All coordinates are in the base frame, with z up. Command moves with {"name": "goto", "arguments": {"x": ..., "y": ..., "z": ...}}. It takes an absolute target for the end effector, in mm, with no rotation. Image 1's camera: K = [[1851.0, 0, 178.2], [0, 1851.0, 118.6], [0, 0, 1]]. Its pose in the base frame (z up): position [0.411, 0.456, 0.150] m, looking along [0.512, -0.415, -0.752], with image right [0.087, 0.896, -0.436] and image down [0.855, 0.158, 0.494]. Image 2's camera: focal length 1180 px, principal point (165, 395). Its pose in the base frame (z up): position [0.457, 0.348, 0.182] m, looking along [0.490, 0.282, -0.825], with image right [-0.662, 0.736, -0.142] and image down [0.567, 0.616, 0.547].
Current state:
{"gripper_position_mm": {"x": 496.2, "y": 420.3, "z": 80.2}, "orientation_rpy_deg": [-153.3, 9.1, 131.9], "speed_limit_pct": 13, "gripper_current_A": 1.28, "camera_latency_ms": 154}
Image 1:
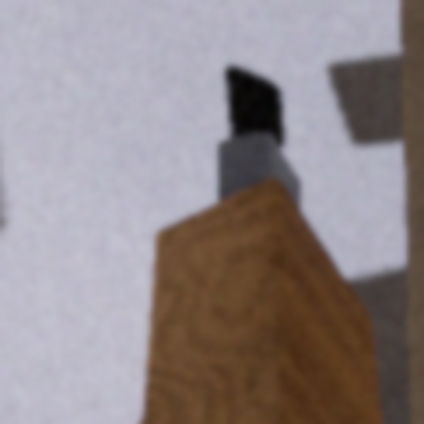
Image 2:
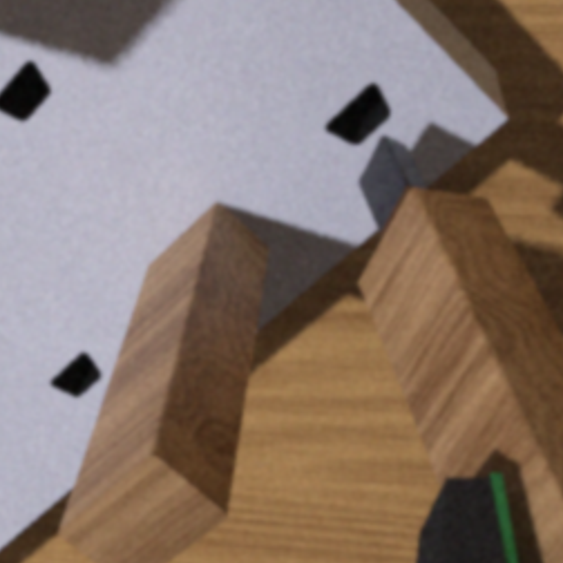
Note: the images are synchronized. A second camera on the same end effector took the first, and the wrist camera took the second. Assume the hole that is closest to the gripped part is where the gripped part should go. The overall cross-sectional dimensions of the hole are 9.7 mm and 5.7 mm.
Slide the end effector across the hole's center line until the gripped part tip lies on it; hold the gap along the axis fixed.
{"name": "goto", "arguments": {"x": 496.3, "y": 415.9, "z": 80.2}}
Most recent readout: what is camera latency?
154 ms
